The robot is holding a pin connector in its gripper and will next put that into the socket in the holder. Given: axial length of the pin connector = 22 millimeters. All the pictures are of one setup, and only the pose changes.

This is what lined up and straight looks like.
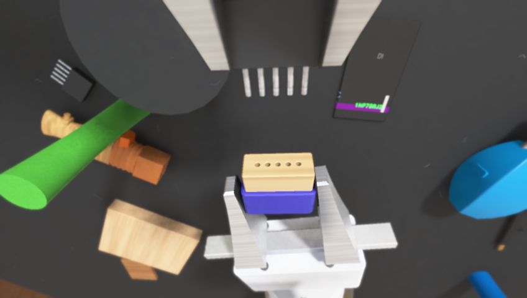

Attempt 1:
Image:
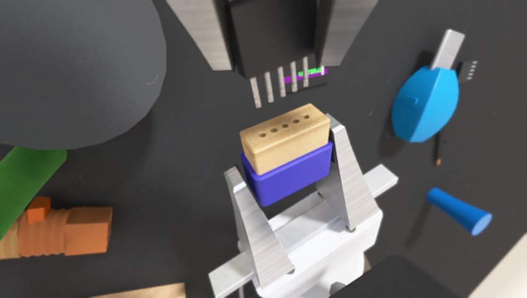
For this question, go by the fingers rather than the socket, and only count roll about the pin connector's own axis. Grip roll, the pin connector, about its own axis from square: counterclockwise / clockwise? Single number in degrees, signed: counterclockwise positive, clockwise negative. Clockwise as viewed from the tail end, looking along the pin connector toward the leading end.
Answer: 30
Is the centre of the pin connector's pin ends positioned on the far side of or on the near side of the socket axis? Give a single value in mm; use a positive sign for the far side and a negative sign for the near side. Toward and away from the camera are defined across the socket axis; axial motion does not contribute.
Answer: 0

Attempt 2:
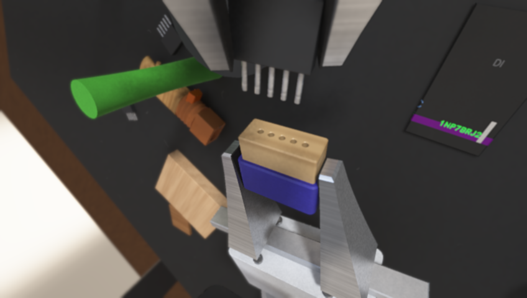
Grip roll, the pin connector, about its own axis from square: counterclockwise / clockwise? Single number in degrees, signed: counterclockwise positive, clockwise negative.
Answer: -20
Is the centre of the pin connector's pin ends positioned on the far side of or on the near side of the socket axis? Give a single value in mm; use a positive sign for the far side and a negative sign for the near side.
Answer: 1

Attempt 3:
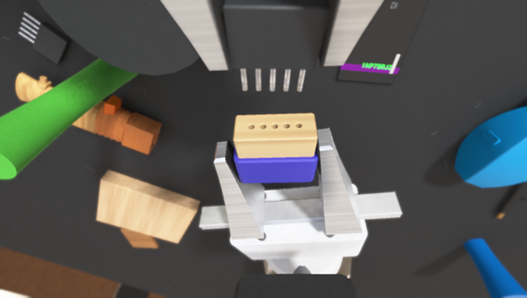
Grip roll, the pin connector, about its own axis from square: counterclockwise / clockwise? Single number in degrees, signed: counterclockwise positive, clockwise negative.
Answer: 0
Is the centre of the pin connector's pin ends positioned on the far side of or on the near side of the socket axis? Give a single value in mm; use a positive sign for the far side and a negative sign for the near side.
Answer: 2

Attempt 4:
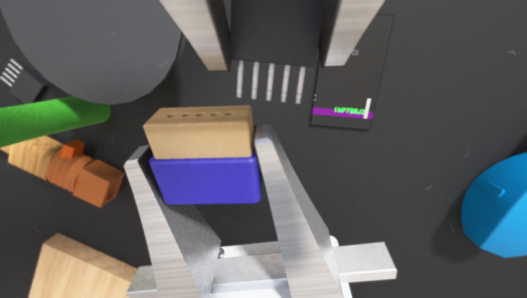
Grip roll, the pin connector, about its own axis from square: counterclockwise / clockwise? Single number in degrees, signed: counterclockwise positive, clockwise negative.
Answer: 0

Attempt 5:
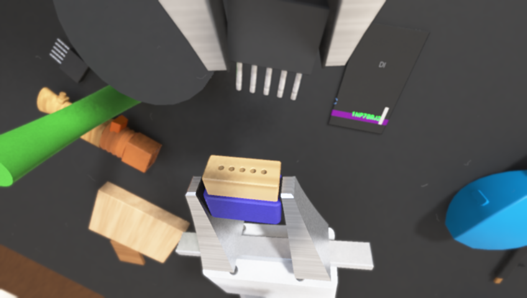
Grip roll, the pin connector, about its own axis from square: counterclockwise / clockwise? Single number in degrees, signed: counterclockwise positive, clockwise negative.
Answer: -7
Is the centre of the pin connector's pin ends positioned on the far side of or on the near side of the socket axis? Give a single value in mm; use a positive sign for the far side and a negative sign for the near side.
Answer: 4

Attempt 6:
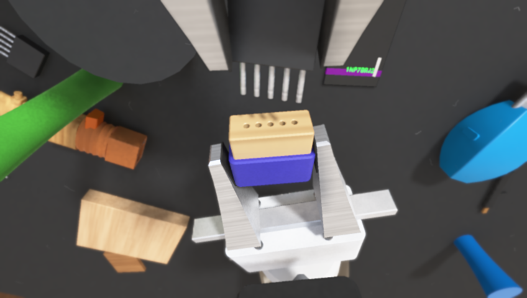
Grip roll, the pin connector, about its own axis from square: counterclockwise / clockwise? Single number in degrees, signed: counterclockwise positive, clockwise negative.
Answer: -12
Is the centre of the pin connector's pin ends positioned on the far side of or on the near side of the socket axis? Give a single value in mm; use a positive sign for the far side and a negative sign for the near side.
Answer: -2
